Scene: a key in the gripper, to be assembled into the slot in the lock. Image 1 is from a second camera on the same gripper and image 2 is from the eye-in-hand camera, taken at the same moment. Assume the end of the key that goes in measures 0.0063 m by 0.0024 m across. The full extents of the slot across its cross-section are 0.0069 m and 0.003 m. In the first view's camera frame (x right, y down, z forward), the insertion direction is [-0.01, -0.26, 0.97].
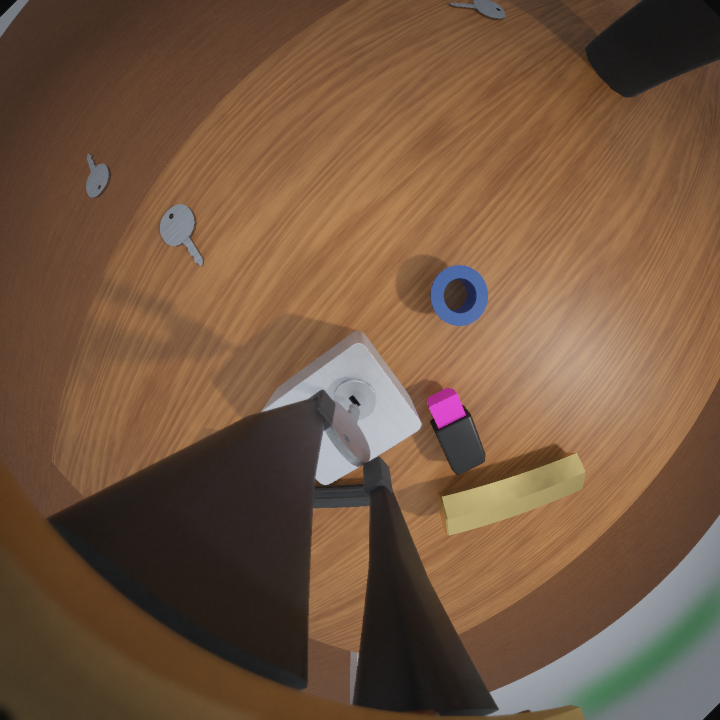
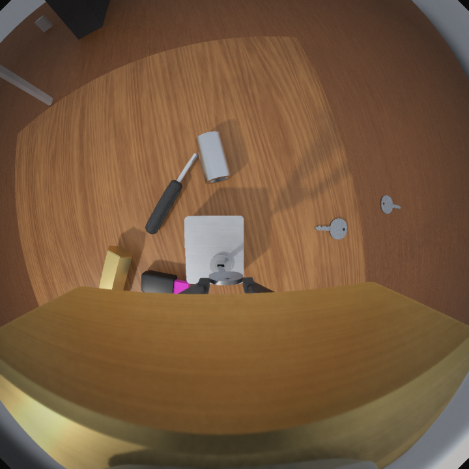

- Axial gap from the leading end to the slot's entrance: 5.4 mm
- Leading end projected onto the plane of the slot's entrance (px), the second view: (220, 265)

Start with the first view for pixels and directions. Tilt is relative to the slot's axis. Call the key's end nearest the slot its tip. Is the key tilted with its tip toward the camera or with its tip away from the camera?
It's tilted 7° with its tip away from the camera.

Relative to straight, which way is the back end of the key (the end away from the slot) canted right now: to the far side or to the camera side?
Camera side
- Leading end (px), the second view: (220, 267)
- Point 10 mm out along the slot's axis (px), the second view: (220, 268)
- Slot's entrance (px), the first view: (354, 401)
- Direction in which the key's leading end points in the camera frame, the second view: [-0.20, -0.08, 0.98]
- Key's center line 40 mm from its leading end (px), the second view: (226, 279)
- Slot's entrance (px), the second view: (220, 265)

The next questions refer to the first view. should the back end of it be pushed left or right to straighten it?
right

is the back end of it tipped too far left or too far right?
left
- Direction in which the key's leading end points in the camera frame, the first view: [0.08, -0.14, 0.99]
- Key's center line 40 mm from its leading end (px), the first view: (344, 437)
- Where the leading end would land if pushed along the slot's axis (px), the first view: (355, 402)
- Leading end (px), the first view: (355, 406)

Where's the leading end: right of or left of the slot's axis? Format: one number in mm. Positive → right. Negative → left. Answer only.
0.4
